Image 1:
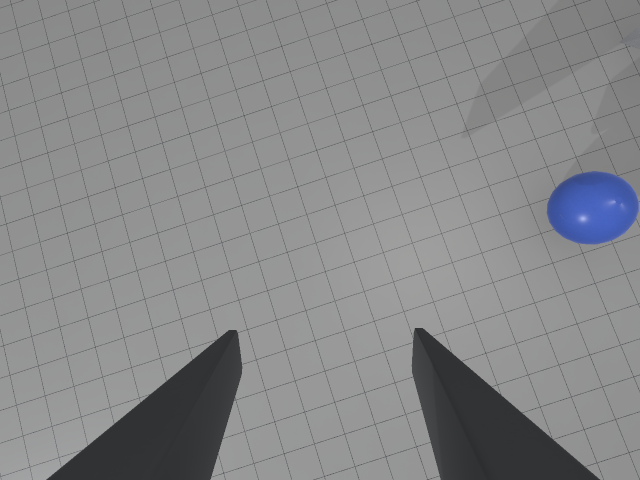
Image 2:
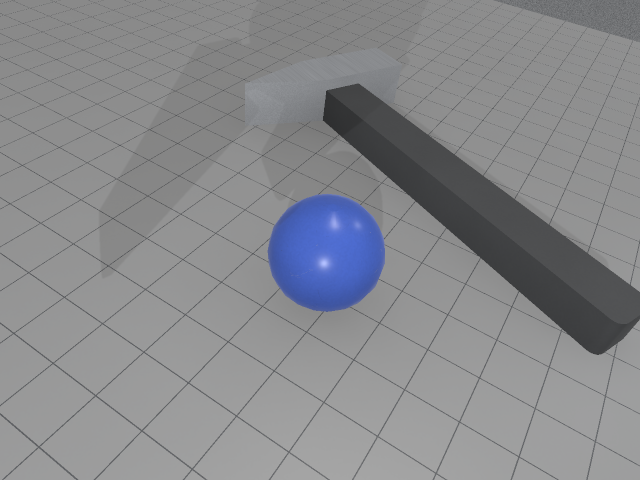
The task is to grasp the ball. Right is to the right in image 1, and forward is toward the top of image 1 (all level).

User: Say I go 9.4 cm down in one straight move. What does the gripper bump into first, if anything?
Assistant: The table
